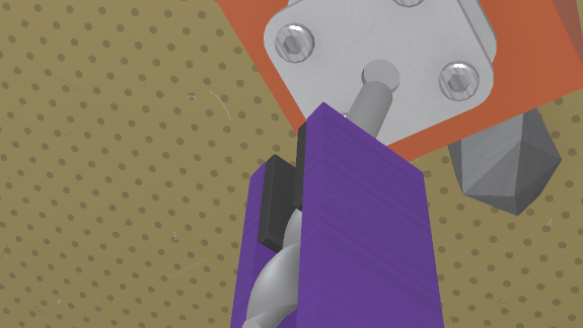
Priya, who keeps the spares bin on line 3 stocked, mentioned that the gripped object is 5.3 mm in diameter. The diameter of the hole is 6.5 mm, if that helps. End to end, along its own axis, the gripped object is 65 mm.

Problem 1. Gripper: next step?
It's lined up and straight, so guide it straight in.
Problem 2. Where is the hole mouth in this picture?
(380, 78)
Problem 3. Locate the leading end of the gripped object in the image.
(376, 95)
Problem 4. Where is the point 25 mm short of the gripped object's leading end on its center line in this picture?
(343, 162)
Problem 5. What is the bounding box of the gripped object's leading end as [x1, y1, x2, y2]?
[363, 82, 389, 108]
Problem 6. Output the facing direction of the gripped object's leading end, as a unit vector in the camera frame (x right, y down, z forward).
[0.21, -0.41, 0.89]
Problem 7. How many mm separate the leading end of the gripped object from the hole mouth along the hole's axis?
7.9 mm
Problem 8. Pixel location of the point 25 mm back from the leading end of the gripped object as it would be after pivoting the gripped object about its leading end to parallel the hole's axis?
(348, 163)
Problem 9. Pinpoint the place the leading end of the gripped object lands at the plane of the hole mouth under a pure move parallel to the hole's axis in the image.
(383, 78)
